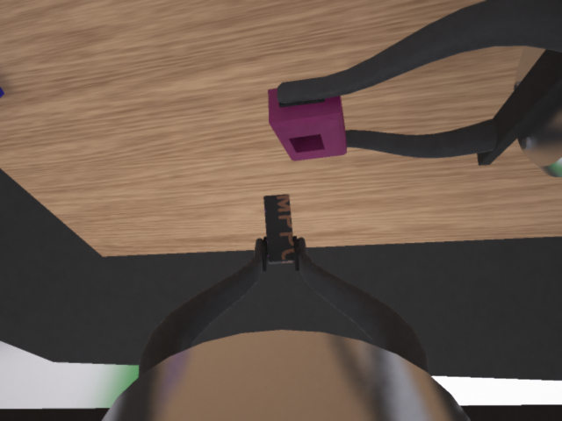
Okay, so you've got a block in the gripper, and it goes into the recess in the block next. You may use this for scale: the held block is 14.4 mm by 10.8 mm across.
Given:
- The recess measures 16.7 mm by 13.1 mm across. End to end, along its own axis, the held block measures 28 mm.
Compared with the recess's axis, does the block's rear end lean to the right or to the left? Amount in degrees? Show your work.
Tip at [276, 198]
20 mm back along its center line: [280, 244]
If it were straight, that would be at [277, 244]
The difference has a component of 2.2 px to the right
At about 2.34 px/mm, that's 2.2 / 2.34 = 0.9 mm
Its rear end leans asin(0.9 / 20) = 3° that way, so its tip points to the left
Answer: right, 3 degrees
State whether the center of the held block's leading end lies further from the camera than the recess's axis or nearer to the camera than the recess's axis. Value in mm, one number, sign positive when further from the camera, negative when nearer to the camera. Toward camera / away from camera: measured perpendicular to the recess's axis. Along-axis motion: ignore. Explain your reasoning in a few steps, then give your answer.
Tip at [276, 198], recess at [307, 144]
Gap along the axis ≈ 21.8 mm
Pushed straight in, it lands at [274, 152]
Its miss has a component of 6.6 px further from the camera
Scale that way ≈ 0.87 px/mm
Offset = 6.6 / 0.87 = 7.6 mm
Answer: 7.6
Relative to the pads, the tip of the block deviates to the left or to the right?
left
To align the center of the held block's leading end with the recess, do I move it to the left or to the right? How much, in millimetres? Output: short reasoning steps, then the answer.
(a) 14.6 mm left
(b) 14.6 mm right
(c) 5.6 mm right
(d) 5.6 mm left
Tip at [276, 198], recess at [307, 144]
Gap along the axis ≈ 21.8 mm
Pushed straight in, it lands at [274, 152]
Its miss has a component of 33.1 px to the left
Scale that way ≈ 2.26 px/mm
Offset = 33.1 / 2.26 = 14.6 mm
Answer: b
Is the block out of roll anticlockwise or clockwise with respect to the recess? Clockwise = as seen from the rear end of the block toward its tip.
clockwise
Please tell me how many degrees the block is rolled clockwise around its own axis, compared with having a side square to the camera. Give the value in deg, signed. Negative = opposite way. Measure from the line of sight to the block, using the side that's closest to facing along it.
1
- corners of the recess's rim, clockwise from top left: [288, 138], [320, 134], [325, 149], [296, 152]
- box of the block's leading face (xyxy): [264, 194, 287, 203]
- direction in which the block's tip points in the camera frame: [-0.08, -0.97, 0.23]
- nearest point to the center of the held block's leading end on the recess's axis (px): [310, 192]
